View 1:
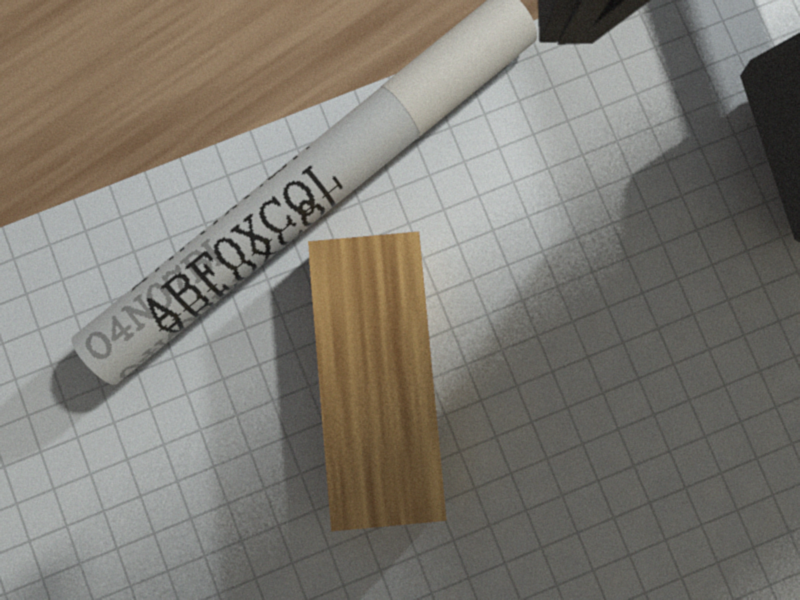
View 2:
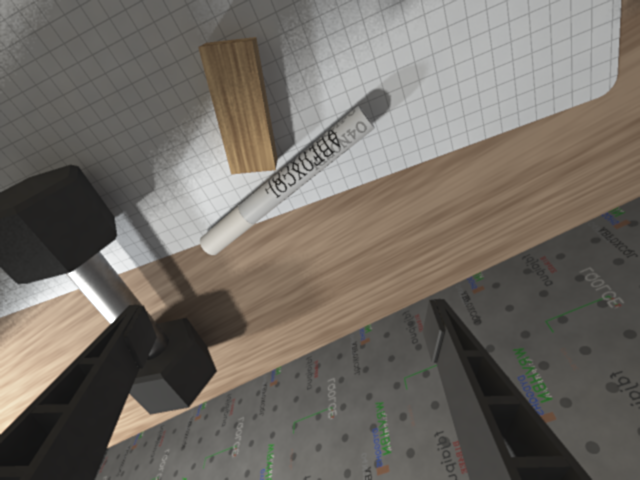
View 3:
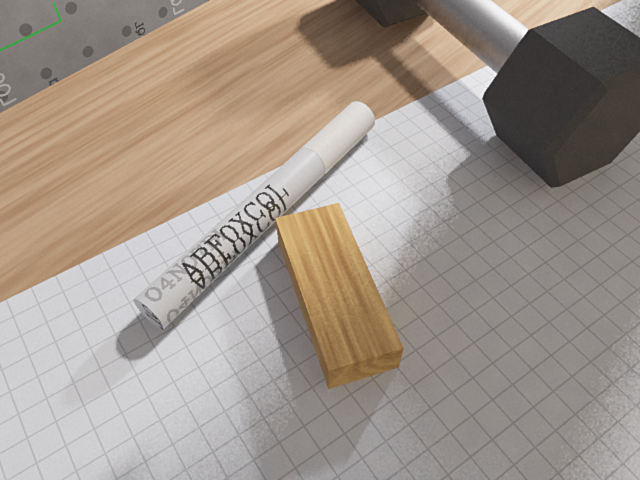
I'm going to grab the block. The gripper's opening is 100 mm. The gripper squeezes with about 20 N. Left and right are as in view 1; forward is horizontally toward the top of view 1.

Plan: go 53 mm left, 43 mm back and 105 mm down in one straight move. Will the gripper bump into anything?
No.
